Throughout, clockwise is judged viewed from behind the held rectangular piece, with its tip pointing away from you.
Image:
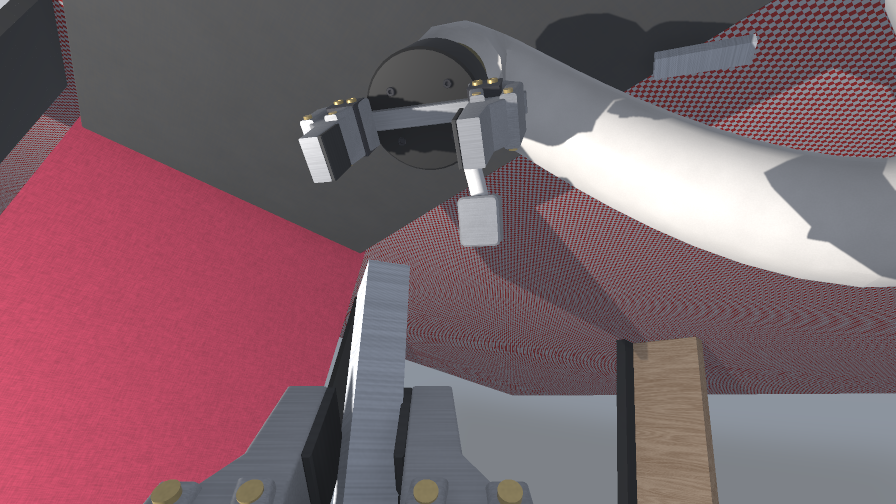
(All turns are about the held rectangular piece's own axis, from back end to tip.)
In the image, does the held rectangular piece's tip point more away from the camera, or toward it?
away

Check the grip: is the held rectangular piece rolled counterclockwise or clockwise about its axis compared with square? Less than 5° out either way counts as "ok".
clockwise
